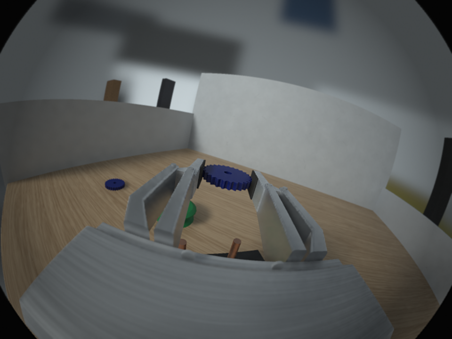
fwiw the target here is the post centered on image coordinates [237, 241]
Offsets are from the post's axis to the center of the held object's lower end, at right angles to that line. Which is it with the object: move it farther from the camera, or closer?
Move it closer to the camera, 33.1 mm.
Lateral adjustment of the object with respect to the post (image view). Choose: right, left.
Right
